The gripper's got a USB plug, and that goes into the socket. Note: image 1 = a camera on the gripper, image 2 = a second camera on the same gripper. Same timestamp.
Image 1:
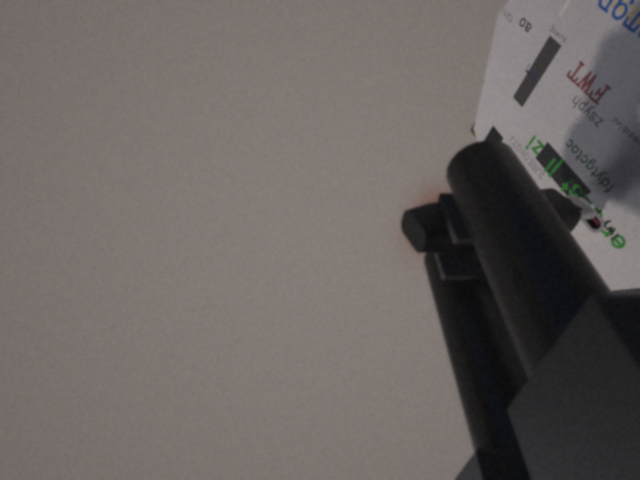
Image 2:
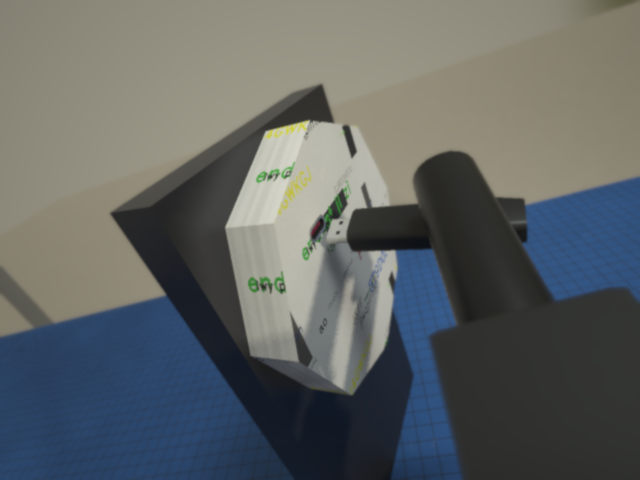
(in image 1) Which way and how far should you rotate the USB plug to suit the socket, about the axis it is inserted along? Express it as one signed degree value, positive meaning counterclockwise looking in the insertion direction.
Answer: -13.8°

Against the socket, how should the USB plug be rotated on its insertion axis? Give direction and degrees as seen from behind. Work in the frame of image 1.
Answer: Clockwise 13.8°

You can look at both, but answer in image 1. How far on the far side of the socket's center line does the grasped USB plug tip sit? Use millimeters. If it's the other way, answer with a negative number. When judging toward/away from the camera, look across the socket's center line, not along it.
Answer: -1.2

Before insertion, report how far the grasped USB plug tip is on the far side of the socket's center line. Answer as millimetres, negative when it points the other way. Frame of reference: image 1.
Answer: -1.2

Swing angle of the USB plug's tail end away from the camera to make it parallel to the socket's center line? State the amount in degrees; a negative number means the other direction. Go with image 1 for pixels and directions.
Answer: +1.2

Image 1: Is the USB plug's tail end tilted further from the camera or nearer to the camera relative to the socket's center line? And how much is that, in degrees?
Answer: Nearer, 1.2°

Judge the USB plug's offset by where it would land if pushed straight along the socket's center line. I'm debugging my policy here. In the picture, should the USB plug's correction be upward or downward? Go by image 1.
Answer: Downward

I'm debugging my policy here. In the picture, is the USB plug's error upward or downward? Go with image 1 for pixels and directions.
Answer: Upward

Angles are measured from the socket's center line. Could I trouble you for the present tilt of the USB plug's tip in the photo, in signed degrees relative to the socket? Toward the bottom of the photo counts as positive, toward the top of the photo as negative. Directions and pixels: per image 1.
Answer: +2.8°

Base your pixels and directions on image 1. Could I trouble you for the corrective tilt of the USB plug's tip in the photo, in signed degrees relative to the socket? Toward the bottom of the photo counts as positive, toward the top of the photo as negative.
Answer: -2.8°
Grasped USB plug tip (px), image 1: (582, 206)
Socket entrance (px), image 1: (587, 214)
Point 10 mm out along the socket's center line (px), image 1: (556, 221)
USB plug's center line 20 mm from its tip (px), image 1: (517, 216)
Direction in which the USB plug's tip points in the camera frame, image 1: [0.95, -0.13, 0.28]
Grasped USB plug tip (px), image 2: (330, 231)
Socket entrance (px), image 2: (317, 228)
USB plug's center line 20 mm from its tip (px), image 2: (400, 227)
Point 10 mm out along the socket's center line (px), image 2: (350, 225)
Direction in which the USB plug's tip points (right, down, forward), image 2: [-0.89, 0.04, 0.44]
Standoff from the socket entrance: 2.5 mm
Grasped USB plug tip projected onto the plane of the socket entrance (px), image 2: (322, 232)
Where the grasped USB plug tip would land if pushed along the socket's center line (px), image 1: (589, 205)

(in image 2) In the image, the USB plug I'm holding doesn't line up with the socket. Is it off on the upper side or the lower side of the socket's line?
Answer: lower

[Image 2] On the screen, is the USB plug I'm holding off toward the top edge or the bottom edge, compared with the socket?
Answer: bottom

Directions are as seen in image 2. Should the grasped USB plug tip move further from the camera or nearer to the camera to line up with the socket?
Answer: Nearer

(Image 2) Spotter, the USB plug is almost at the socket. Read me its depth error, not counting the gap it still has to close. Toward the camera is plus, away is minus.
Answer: -2.4 mm
